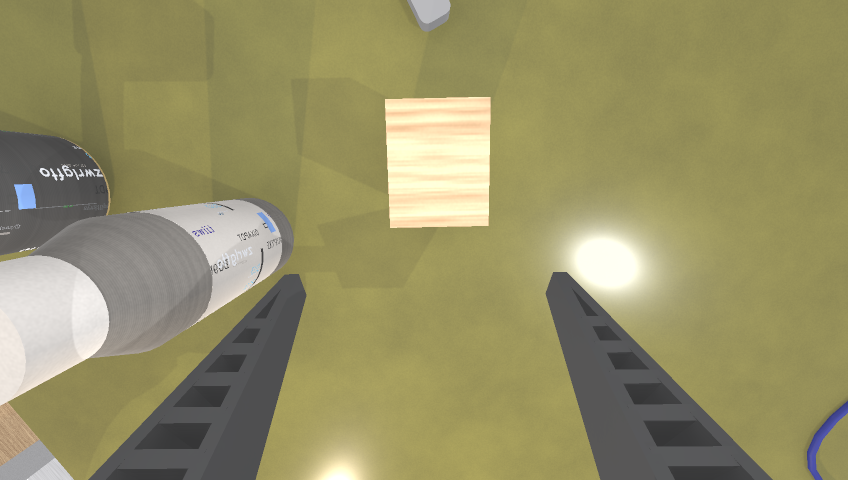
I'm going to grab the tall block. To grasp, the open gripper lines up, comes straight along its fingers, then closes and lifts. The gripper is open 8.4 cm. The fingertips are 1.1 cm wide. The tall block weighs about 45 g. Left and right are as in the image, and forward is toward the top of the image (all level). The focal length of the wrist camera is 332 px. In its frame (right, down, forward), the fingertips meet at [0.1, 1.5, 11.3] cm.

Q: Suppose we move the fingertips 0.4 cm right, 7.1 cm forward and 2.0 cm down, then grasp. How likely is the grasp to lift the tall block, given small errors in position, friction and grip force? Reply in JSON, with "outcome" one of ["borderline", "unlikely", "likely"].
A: {"outcome": "likely"}

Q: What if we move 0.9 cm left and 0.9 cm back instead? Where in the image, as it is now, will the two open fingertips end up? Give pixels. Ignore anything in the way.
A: [278, 311] and [521, 309]

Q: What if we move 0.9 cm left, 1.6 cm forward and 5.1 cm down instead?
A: [319, 218] and [493, 217]
